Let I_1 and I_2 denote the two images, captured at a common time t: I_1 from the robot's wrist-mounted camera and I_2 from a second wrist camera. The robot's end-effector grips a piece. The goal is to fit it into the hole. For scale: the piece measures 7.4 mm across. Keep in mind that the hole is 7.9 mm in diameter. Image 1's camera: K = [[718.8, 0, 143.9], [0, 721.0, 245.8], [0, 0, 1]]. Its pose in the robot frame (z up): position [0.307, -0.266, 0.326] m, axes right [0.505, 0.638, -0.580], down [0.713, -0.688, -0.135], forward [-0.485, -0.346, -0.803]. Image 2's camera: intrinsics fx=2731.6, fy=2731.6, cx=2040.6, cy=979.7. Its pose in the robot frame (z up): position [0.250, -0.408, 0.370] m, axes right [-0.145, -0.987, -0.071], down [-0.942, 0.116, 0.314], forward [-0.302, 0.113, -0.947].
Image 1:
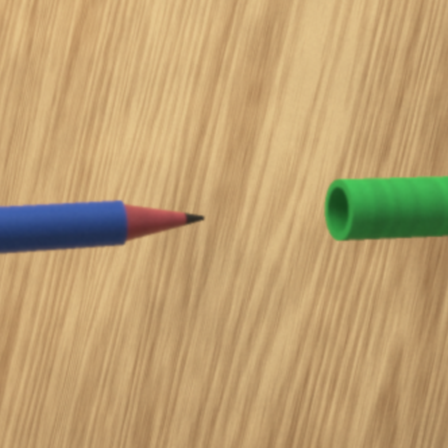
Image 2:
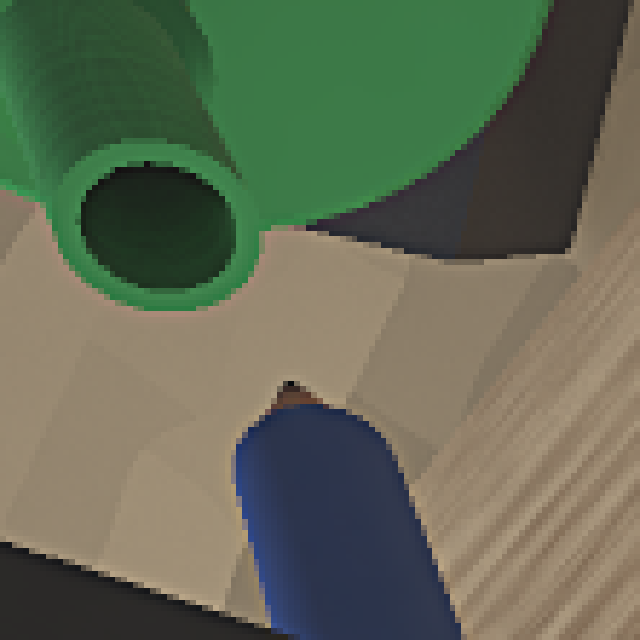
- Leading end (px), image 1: [203, 217]
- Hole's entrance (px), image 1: [338, 210]
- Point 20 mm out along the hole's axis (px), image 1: [226, 213]
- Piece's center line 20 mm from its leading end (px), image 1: [88, 224]
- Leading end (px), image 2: [290, 387]
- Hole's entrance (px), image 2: [159, 228]
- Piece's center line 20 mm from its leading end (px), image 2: [329, 509]
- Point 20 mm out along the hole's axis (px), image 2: [212, 348]
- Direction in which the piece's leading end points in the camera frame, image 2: [-0.55, -0.46, 0.70]
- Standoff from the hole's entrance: 23 mm
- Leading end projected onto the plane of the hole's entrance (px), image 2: [224, 248]
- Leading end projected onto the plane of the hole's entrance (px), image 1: [329, 213]
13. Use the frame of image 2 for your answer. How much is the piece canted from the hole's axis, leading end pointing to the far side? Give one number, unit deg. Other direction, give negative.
4
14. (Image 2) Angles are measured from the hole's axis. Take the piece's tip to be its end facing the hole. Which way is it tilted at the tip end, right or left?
right
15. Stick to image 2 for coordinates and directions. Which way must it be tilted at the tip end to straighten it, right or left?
left
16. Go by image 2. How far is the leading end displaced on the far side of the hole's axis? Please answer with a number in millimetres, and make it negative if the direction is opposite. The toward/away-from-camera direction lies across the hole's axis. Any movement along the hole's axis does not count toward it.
2
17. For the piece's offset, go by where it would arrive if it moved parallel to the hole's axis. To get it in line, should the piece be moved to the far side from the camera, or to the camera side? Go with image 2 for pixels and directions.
To the camera side, 2 mm.
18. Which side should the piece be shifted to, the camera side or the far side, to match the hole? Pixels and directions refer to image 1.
The camera side, 3 mm.
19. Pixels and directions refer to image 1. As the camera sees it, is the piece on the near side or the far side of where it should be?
the far side
